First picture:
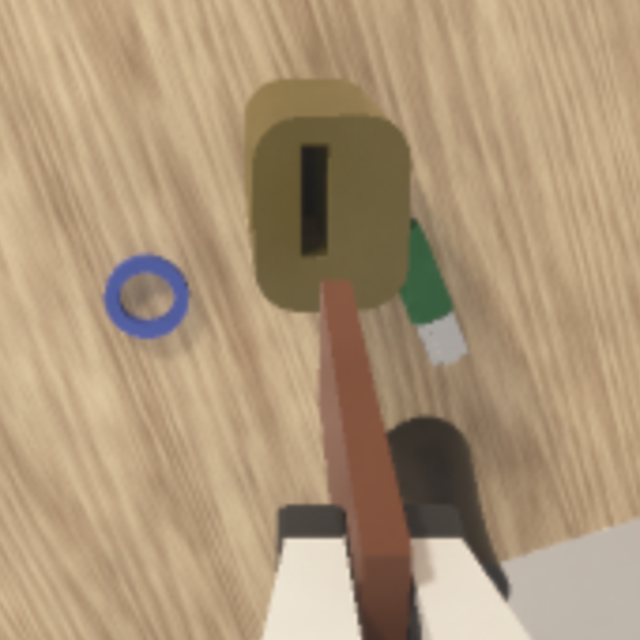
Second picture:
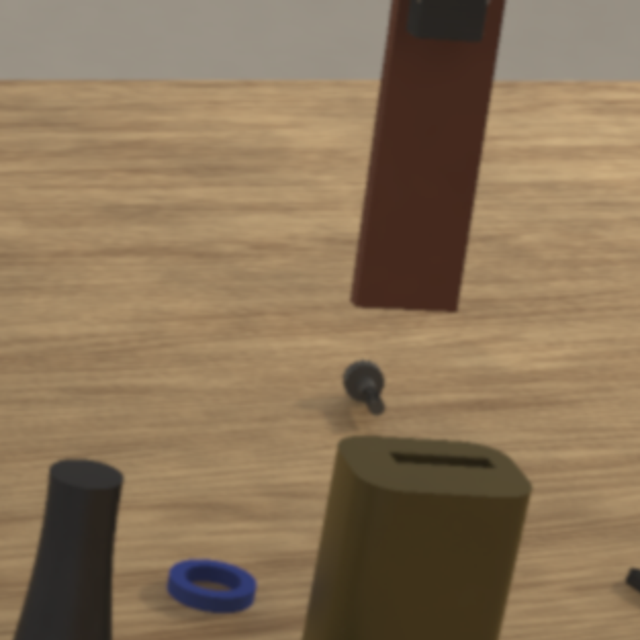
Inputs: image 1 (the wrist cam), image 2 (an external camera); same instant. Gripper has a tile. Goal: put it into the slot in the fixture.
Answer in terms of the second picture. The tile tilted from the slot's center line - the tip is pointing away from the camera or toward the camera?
Toward
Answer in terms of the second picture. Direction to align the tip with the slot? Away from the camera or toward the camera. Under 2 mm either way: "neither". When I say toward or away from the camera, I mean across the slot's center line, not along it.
Away
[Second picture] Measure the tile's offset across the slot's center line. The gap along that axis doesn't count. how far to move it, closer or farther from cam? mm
farther, 7 mm
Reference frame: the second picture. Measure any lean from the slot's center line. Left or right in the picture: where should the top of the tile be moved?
Right
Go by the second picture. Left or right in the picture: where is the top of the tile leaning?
Left
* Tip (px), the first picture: (334,341)
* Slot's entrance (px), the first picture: (314,201)
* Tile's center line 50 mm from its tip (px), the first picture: (354,467)
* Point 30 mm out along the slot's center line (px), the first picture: (327,237)
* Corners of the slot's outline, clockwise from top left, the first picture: (300,145), (328,144), (328,257), (300,257)
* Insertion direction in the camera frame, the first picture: [-0.05, -0.30, 0.95]
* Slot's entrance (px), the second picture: (443,460)
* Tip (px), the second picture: (403,307)
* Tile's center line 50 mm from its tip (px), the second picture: (432,113)
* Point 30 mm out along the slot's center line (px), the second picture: (464,353)
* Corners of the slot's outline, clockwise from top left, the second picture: (389,452), (488,458), (496,468), (396,462)
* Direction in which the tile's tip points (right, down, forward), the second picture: [-0.09, 0.93, 0.35]
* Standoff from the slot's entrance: 41 mm
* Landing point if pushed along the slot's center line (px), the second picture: (374,456)
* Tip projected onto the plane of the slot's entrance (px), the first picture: (315,277)
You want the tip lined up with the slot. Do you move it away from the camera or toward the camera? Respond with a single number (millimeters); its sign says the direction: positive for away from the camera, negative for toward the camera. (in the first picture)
-18
